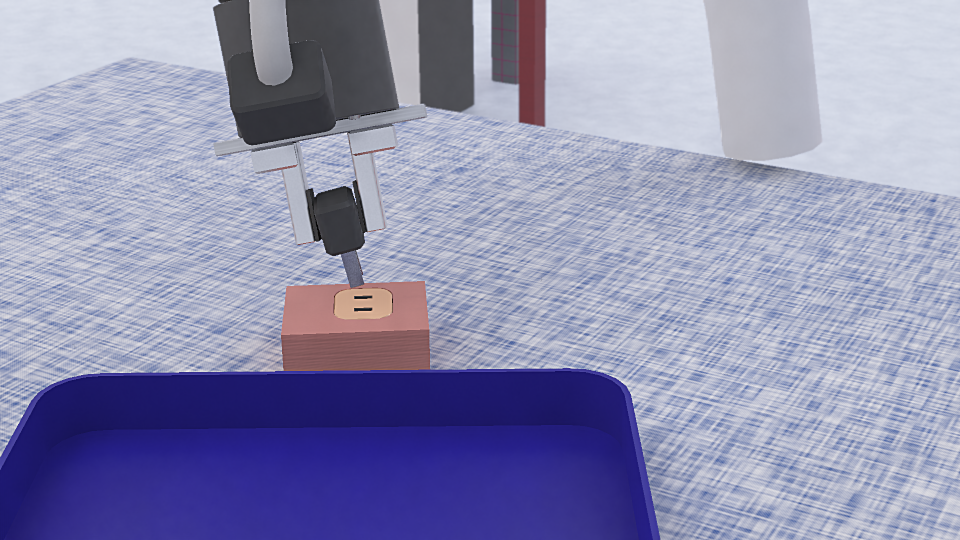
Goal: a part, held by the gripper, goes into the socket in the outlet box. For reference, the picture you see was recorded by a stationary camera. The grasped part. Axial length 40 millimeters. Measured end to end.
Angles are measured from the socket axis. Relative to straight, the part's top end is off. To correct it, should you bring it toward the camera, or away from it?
toward
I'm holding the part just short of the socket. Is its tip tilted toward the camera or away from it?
Toward the camera.
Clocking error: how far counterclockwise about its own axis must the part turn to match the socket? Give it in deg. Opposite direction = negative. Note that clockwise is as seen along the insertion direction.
-3
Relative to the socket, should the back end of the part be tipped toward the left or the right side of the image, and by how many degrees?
Toward the right side, 13 degrees
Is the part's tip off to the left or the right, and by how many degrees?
The right, 13°
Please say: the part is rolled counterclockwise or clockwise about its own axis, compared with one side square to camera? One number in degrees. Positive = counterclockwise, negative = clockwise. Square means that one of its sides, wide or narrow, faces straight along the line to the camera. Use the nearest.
-3
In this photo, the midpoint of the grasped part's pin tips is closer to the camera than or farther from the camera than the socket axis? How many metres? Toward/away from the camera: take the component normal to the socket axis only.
0.0018 m closer
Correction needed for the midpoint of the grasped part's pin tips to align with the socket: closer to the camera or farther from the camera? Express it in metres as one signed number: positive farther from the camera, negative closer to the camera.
0.0018
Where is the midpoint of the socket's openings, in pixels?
(363, 303)
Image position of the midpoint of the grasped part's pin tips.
(357, 281)
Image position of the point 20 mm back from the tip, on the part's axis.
(344, 239)
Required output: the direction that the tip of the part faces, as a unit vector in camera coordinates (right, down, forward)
[0.24, 0.90, 0.36]
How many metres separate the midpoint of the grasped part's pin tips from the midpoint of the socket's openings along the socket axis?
0.0117 m
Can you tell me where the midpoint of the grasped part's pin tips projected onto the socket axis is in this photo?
(362, 279)
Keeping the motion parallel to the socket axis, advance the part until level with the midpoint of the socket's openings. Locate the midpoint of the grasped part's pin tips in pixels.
(358, 305)
